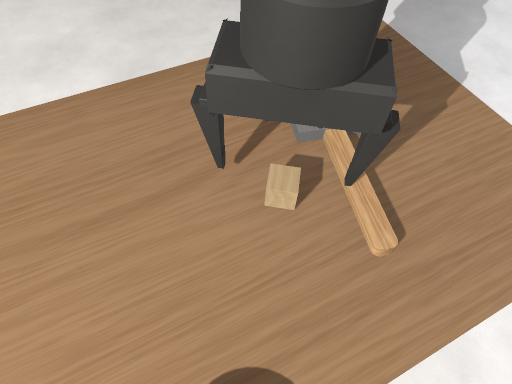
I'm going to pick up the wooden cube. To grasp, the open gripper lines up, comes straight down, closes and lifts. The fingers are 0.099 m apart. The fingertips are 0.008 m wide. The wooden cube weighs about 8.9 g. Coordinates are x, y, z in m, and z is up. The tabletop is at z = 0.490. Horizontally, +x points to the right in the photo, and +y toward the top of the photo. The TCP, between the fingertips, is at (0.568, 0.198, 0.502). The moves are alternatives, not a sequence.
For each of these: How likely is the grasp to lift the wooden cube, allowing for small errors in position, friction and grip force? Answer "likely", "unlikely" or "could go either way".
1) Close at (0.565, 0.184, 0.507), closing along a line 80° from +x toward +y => likely
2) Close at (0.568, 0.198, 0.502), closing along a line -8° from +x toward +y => could go either way
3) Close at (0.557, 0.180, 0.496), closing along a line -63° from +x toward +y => unlikely
